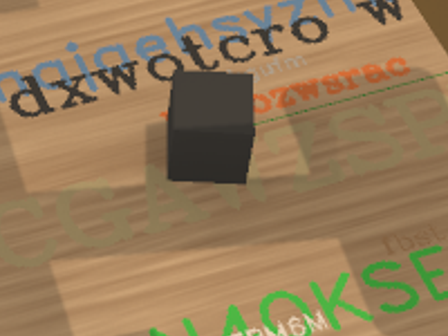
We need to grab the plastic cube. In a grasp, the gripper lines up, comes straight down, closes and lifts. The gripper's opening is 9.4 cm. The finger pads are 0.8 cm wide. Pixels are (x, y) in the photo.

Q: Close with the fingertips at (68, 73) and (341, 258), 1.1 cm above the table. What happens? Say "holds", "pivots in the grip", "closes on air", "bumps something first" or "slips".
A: slips
